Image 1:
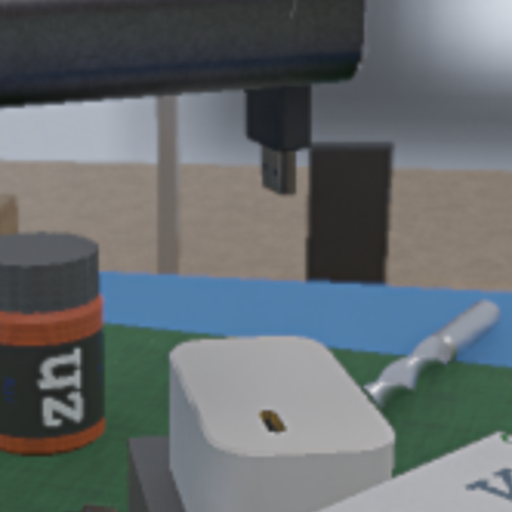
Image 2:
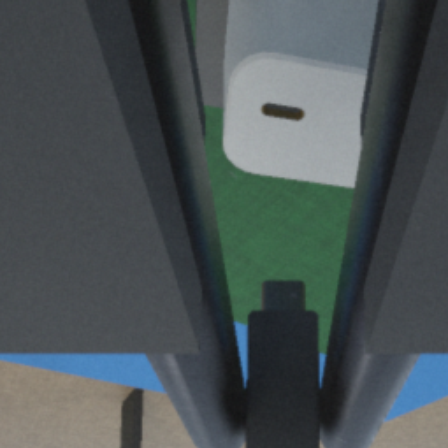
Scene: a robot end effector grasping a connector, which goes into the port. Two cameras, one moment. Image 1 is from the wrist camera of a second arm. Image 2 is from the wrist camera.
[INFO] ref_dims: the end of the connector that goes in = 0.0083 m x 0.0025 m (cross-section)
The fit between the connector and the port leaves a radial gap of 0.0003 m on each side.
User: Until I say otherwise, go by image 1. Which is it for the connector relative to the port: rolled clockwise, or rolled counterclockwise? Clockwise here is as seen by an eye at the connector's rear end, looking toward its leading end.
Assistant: Counterclockwise

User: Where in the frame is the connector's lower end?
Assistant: x=278, y=190

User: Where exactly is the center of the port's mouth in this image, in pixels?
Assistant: x=272, y=421

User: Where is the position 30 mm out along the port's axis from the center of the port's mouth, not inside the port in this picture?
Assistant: x=277, y=234

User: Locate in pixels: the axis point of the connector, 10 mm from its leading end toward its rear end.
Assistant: x=277, y=122

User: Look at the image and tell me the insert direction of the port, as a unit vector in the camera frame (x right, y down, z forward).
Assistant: [0.05, 0.95, 0.32]

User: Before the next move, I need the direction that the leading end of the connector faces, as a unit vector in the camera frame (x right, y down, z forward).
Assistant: [0.09, 0.94, 0.33]

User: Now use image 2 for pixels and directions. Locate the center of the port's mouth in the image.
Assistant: x=283, y=112

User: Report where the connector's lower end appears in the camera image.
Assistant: x=283, y=283

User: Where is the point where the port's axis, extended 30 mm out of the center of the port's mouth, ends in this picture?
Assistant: x=283, y=251

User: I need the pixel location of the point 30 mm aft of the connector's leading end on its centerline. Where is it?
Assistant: x=282, y=434

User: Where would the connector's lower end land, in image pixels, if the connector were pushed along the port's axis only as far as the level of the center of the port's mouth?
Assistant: x=283, y=112

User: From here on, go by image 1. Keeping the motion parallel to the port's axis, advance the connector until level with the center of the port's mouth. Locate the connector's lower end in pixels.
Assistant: x=272, y=421

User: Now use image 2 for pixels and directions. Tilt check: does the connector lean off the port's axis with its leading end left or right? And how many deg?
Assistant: 0 degrees
